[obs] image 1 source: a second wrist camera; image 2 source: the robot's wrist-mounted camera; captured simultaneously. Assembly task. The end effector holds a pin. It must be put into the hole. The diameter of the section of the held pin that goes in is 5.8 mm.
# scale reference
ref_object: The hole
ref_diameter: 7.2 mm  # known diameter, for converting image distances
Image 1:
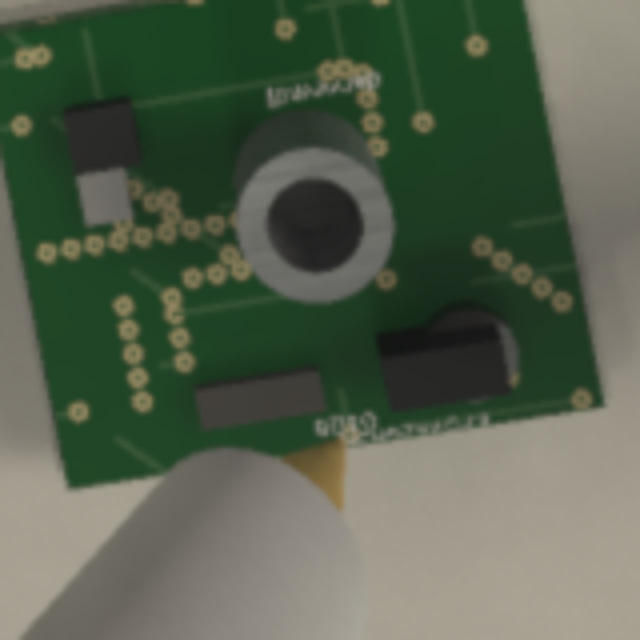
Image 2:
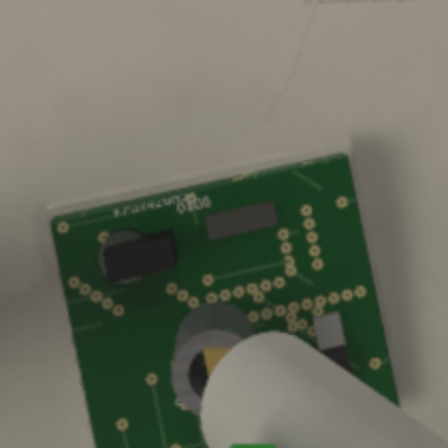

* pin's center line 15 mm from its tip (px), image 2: (258, 396)
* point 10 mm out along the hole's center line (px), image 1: (323, 272)
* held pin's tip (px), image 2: (206, 349)
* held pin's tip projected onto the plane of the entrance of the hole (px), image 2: (209, 303)

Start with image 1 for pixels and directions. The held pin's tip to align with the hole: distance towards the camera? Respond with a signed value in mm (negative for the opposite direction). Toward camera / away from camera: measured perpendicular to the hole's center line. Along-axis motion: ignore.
9.3

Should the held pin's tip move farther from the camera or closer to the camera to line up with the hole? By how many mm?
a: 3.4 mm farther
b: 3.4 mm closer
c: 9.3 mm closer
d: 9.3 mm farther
c
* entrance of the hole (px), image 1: (314, 225)
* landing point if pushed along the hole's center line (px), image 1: (324, 348)
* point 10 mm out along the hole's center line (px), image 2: (214, 406)
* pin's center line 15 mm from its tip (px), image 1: (262, 553)
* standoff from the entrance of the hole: 16.1 mm
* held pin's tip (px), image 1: (340, 444)

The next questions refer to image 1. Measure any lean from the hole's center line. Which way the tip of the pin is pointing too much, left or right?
It points too much to the right.

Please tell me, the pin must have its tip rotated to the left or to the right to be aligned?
To the left.
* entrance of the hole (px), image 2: (215, 373)

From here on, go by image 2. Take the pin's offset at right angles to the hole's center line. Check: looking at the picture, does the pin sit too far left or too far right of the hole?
Too far left

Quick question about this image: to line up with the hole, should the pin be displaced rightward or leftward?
It should be displaced rightward.
